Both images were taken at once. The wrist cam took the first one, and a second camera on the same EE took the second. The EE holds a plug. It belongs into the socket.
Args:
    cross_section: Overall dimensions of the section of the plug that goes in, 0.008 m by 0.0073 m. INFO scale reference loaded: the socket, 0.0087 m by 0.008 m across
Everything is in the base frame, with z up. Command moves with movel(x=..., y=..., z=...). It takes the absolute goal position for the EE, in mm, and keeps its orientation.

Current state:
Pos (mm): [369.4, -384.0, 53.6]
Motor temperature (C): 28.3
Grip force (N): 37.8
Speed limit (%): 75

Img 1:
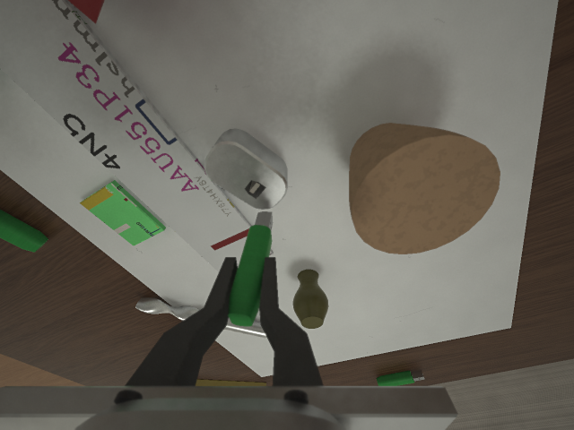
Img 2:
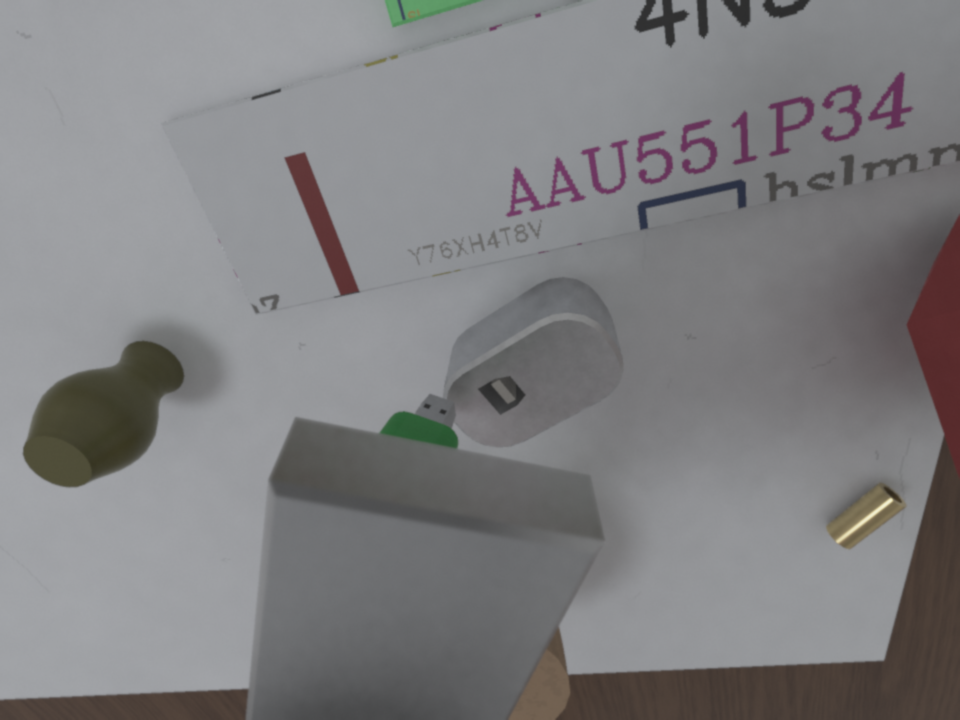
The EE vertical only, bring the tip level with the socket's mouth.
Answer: movel(x=369.4, y=-384.0, z=48.4)

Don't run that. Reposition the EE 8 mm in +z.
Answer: movel(x=369.4, y=-384.0, z=61.6)
